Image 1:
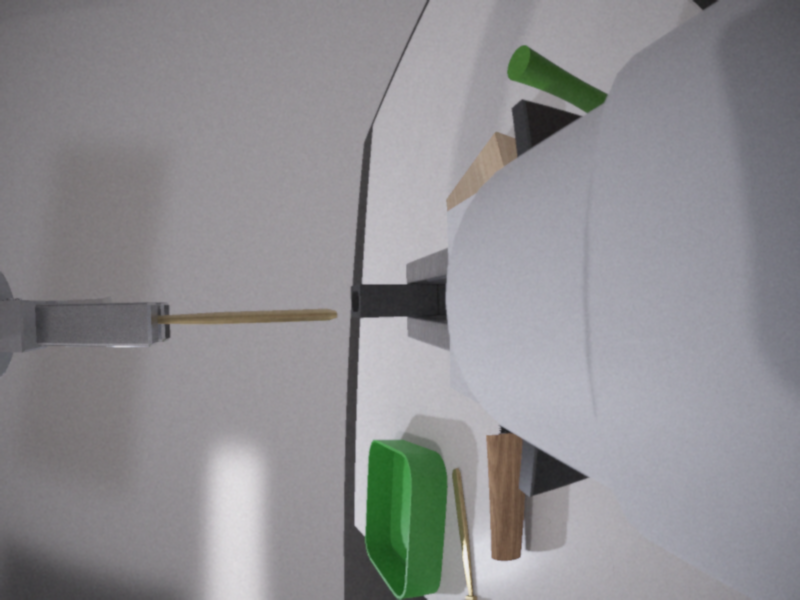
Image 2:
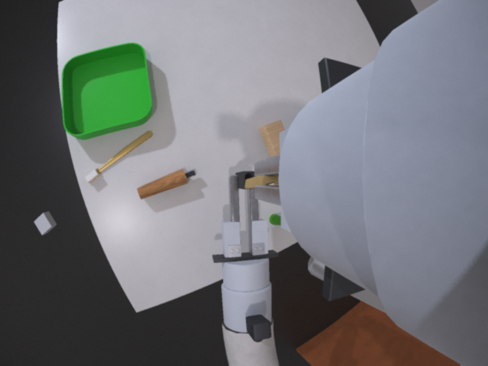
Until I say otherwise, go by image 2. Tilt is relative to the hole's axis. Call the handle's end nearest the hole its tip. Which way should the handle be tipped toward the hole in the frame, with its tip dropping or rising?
rising
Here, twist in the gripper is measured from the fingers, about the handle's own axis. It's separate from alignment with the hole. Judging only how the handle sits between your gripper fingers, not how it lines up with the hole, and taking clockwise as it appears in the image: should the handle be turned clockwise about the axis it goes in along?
No
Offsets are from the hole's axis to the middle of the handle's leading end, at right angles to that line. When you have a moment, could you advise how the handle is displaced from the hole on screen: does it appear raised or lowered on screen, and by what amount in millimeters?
Lowered, 4.8 mm
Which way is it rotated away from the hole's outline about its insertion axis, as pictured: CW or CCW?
CW
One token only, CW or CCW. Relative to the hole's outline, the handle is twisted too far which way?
CW
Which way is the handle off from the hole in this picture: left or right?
left
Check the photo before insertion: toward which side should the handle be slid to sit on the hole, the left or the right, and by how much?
The right, 5.4 mm
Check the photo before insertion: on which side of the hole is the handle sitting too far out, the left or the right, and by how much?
The left, 5.4 mm
